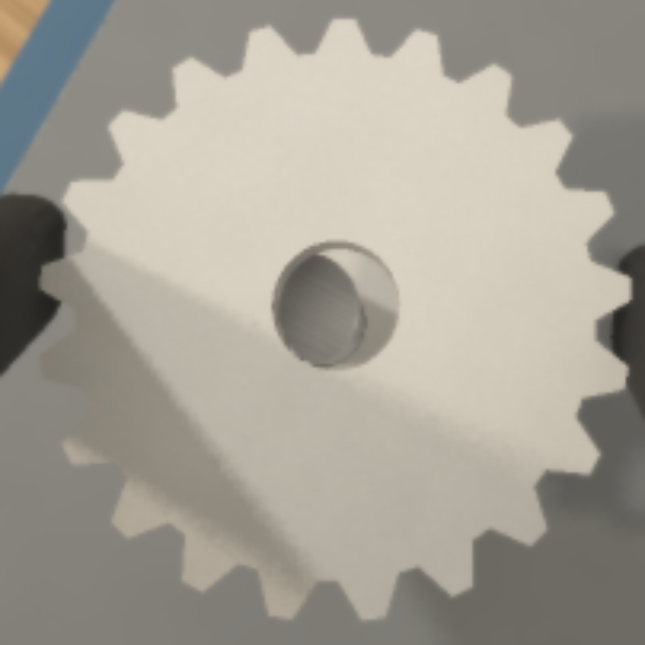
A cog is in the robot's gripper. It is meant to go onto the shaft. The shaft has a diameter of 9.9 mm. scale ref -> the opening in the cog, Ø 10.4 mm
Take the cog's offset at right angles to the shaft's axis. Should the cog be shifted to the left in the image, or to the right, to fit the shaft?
It should be shifted to the left.
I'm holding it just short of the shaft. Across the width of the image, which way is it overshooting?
To the right.
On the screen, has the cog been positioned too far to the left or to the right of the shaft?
It has been positioned too far to the right.
